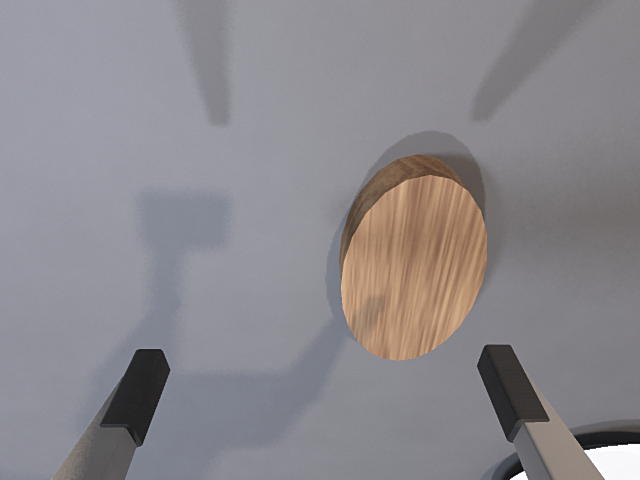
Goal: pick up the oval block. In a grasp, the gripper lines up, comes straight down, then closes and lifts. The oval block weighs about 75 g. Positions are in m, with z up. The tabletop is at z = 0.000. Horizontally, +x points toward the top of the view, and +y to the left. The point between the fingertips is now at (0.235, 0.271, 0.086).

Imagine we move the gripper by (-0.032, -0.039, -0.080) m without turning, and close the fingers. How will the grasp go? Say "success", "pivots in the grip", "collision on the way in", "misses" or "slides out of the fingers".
success
